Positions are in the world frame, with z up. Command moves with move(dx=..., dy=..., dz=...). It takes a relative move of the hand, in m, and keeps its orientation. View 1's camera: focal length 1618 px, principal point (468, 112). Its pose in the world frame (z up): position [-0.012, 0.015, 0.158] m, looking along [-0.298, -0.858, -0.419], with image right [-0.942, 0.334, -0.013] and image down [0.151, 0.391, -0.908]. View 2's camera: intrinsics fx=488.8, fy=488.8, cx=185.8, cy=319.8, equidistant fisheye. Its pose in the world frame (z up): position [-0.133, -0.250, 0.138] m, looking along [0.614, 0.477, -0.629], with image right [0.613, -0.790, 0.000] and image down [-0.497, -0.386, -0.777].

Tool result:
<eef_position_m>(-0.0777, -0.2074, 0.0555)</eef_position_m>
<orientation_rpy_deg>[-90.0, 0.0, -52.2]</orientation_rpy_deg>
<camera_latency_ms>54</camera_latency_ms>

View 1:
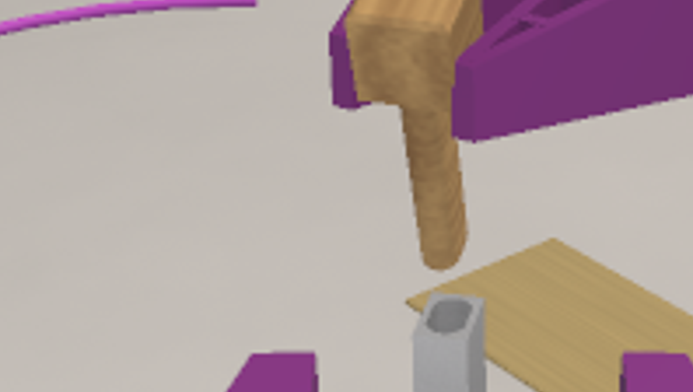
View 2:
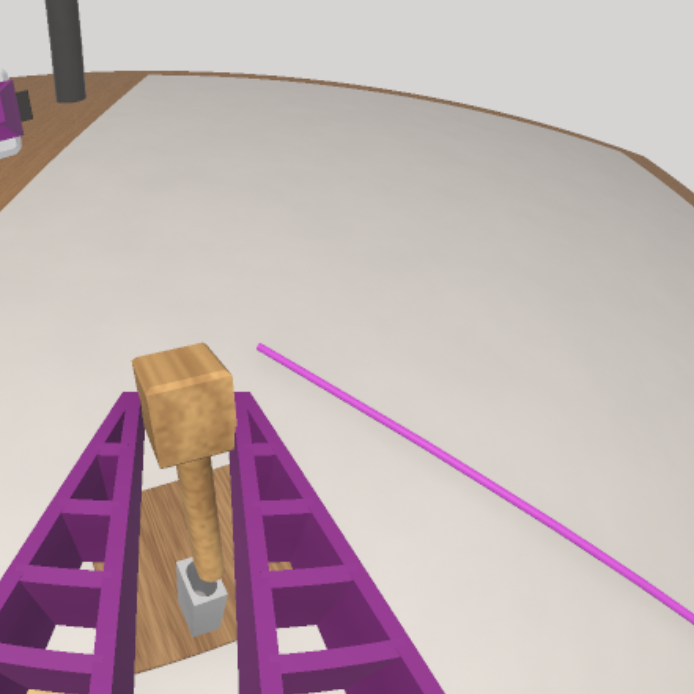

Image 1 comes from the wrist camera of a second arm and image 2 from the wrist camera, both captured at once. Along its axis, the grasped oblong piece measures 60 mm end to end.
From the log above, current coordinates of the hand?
(-0.0777, -0.2074, 0.0555)

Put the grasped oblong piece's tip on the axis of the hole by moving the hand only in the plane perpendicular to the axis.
move(dx=0.0002, dy=0.0020, dz=0.0000)

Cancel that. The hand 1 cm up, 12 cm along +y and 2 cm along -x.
move(dx=-0.0200, dy=0.1200, dz=0.0100)
